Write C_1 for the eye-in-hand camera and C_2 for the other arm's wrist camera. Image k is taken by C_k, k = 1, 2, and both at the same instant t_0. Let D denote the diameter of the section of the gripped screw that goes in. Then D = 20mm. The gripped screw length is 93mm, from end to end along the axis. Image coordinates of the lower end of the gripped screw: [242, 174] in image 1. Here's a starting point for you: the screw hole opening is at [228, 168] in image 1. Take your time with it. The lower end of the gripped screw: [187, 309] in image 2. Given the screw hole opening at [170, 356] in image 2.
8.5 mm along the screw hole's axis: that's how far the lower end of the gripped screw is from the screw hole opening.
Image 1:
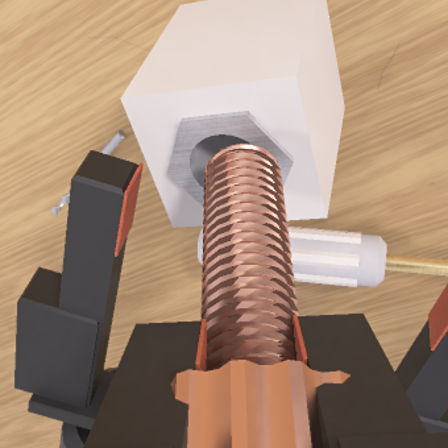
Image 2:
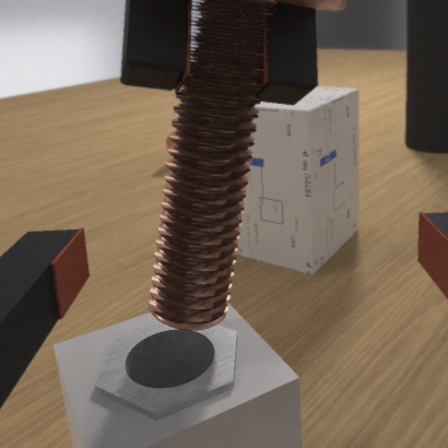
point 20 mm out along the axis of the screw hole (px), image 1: [211, 215]
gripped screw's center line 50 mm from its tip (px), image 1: [249, 326]
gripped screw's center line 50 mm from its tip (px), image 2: [216, 111]
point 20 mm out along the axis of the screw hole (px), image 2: [161, 282]
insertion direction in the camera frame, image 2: [0.06, 0.96, 0.28]
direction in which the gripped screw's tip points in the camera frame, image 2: [-0.16, 0.96, 0.22]
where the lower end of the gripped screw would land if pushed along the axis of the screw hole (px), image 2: [190, 338]
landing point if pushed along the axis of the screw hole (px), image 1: [249, 155]
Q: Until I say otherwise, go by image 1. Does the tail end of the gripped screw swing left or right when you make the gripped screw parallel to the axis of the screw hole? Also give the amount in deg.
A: left, 12°
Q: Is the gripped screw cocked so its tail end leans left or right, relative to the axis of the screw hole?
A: right
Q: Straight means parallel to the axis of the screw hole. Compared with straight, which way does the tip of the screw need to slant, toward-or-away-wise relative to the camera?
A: Toward the camera
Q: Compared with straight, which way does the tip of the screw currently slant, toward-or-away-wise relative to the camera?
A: Away from the camera
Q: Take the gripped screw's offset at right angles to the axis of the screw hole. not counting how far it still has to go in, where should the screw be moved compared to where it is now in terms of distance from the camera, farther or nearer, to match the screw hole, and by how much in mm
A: farther, 6.5 mm
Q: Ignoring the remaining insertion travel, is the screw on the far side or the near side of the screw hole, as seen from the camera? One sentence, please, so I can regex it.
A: It is on the near side.
